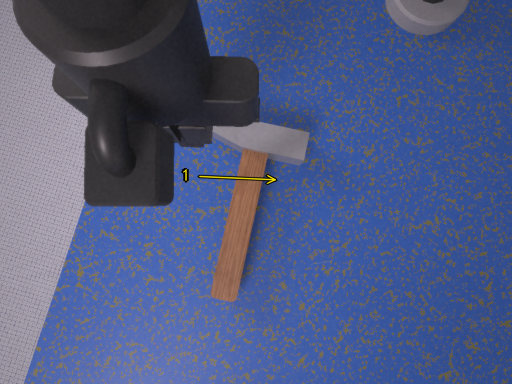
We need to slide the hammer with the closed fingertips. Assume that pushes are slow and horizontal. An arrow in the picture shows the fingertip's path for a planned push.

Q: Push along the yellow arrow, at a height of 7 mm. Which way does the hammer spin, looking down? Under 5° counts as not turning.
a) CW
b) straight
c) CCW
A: c
